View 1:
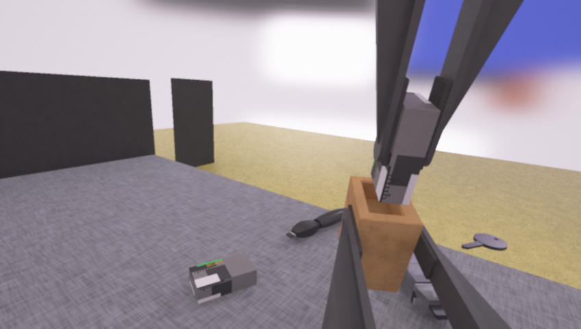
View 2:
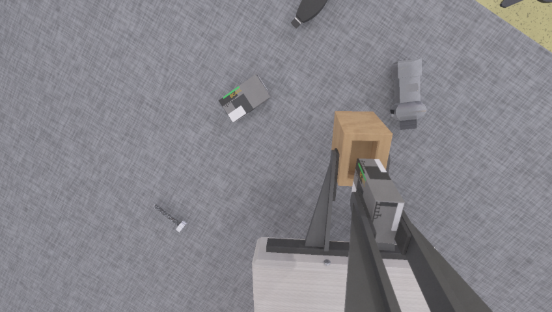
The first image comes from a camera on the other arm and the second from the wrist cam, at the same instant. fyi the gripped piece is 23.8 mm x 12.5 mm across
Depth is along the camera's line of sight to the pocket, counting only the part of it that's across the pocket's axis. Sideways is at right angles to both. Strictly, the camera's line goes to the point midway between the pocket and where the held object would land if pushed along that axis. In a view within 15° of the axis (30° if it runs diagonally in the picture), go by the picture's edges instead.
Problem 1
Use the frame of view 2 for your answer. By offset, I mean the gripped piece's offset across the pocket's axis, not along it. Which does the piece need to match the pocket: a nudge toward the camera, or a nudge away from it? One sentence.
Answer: It needs a nudge toward the camera.

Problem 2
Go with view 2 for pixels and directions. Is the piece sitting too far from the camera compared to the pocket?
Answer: Yes

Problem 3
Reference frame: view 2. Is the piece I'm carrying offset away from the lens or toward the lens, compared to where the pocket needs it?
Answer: It's offset away from the lens.

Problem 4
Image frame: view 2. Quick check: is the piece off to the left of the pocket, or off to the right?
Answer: It's off to the left.

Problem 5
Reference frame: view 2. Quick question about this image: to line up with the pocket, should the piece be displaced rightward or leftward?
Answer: It should be displaced rightward.
